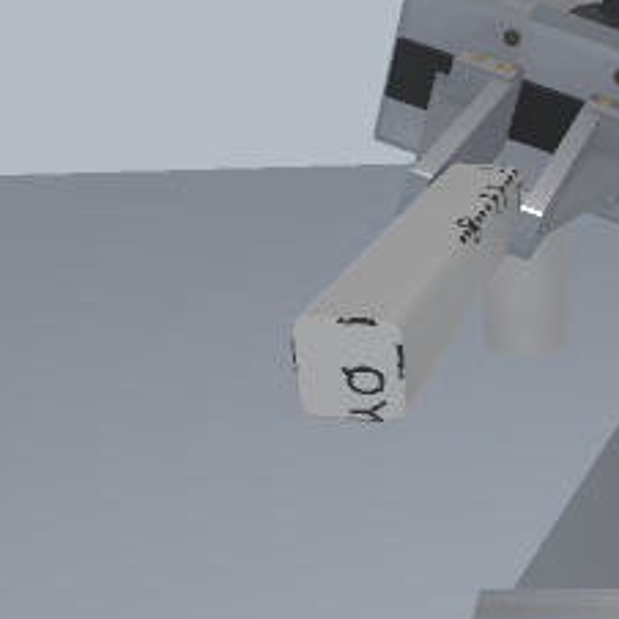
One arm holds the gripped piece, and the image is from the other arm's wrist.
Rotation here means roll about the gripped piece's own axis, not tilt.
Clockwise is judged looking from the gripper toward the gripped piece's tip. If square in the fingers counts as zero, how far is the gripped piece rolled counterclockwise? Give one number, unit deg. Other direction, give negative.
-17
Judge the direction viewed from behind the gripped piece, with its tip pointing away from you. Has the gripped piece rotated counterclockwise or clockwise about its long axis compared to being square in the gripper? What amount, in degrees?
clockwise, 17°
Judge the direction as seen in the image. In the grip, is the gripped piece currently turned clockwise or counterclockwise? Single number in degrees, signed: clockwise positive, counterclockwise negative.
-17
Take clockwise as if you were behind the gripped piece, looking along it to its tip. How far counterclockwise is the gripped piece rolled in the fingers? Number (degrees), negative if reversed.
-17
